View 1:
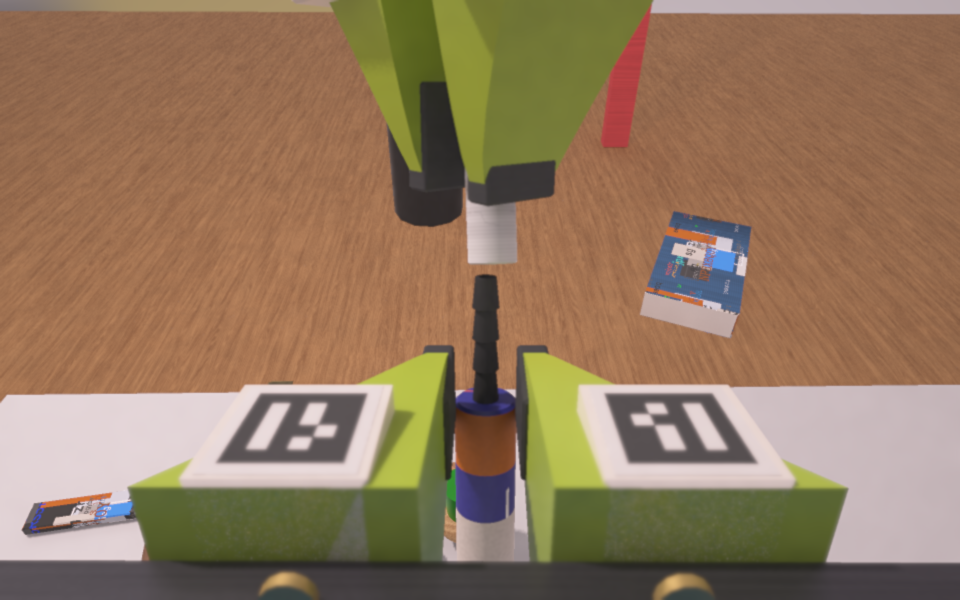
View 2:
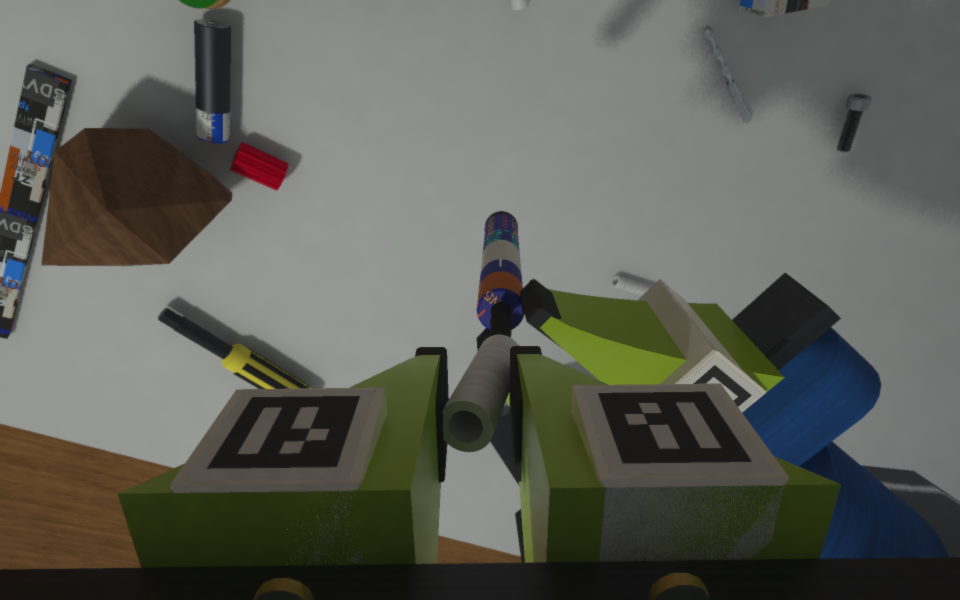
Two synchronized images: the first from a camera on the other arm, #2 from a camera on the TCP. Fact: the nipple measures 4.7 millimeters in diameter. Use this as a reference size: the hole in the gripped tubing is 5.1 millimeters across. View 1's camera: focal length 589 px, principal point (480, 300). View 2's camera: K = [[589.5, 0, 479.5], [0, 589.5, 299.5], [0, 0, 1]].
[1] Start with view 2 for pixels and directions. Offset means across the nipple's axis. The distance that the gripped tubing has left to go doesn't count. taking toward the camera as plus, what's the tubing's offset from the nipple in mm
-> +1.4 mm
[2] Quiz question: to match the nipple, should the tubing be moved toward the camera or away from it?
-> Away from it
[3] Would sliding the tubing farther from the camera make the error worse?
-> No
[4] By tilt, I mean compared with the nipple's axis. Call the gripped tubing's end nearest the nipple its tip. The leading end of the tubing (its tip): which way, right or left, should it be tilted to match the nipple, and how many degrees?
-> Left, 9.9°
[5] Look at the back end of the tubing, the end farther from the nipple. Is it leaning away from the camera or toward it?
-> Toward it
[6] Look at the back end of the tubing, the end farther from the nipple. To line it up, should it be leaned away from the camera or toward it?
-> Away
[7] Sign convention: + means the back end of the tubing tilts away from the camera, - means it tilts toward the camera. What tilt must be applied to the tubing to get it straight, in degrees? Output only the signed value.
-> +5.8
